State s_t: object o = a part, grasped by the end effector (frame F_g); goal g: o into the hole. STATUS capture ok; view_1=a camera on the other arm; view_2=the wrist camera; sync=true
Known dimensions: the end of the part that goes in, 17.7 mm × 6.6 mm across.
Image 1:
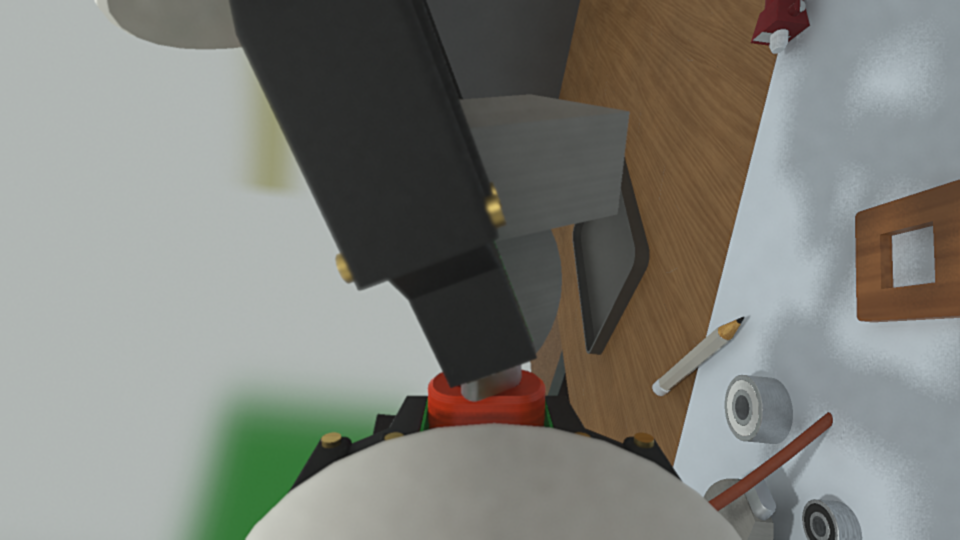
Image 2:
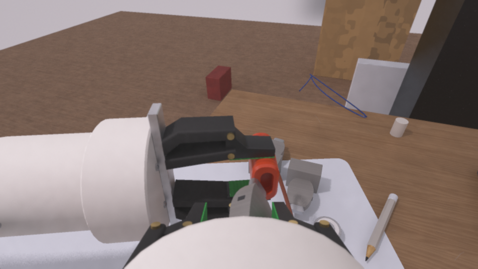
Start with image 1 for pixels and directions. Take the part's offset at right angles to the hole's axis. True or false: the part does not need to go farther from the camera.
False

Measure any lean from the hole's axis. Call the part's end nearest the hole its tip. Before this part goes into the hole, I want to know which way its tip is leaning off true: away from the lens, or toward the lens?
Away from the lens

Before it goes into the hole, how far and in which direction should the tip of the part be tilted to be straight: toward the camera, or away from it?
9° toward the camera

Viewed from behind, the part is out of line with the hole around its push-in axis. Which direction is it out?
Counterclockwise

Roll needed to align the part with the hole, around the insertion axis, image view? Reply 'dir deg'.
cw 30

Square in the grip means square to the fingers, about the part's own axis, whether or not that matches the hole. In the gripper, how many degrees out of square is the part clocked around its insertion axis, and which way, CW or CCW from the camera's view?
30° CCW

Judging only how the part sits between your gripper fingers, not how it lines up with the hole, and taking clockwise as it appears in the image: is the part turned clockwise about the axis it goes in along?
No

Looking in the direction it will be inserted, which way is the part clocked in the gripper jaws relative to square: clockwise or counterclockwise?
Counterclockwise

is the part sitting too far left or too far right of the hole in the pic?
too far right

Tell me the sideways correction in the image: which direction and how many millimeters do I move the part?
Left, 1.7 mm

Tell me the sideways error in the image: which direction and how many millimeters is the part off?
Right, 1.7 mm
